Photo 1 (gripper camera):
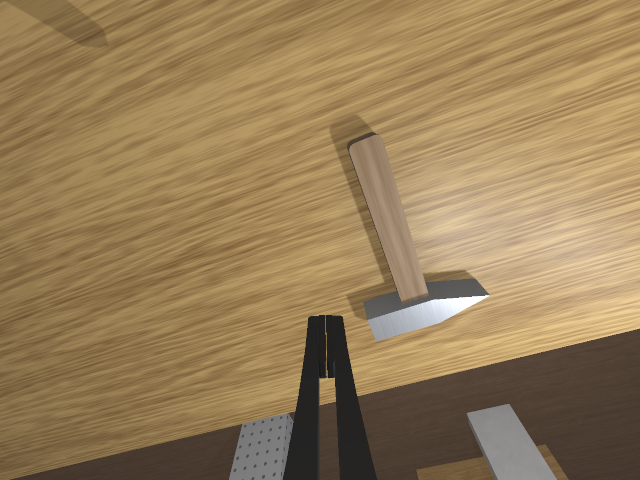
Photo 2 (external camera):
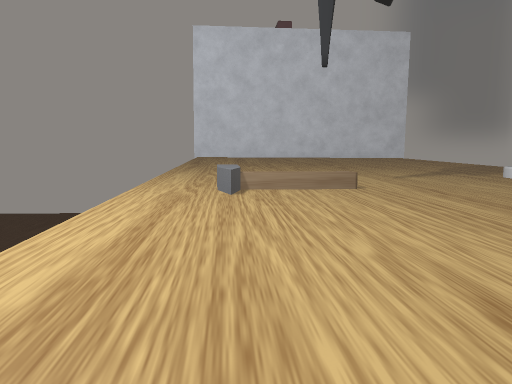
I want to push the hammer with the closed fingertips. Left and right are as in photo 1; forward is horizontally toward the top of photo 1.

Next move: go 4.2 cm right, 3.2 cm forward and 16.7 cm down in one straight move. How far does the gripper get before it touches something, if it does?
About 15.4 cm
